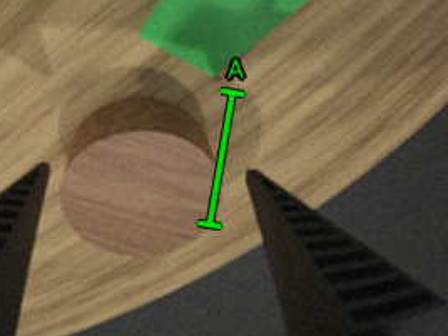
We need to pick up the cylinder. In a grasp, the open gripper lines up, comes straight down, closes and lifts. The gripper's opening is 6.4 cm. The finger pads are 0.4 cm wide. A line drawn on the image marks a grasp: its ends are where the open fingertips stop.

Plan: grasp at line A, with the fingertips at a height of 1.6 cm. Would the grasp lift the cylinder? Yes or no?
No
